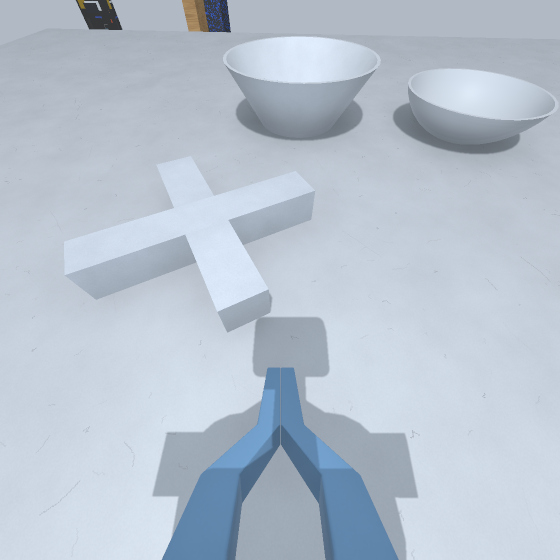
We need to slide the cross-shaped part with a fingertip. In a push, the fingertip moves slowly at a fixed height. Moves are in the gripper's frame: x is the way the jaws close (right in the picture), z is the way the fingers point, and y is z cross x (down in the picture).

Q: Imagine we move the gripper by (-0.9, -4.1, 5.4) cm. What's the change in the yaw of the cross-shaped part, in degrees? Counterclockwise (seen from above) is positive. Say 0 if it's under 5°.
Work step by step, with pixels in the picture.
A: The push goes from (280, 376) to (266, 263).
In the picture, it goes mostly up.
The center of mass is at (205, 229). Projected to the push's height, it's at (203, 222).
The push's line passes right of the center of mass.
Pushing up, right of the center of mass, turns it counterclockwise.
Answer: 10
